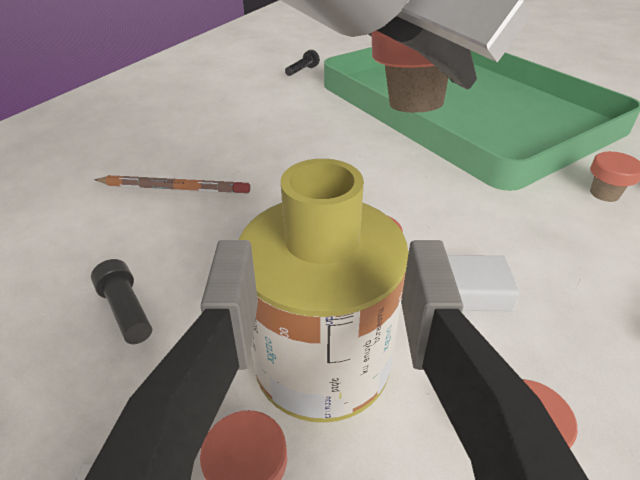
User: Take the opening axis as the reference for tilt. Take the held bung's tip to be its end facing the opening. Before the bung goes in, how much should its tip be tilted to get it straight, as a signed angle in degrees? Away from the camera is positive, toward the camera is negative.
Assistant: +6°

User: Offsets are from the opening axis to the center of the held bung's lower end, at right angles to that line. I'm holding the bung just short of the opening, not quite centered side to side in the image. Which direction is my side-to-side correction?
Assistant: Leftward.

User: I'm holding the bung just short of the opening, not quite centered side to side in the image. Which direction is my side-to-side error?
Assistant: Rightward.

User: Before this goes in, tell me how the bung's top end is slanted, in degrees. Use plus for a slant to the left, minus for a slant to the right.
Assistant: +5°

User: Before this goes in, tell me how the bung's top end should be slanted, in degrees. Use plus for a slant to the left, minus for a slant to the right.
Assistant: -5°

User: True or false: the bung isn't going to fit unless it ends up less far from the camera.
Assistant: True

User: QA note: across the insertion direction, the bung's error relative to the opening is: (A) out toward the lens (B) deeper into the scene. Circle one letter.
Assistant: B

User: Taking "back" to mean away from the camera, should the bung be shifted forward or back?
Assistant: forward
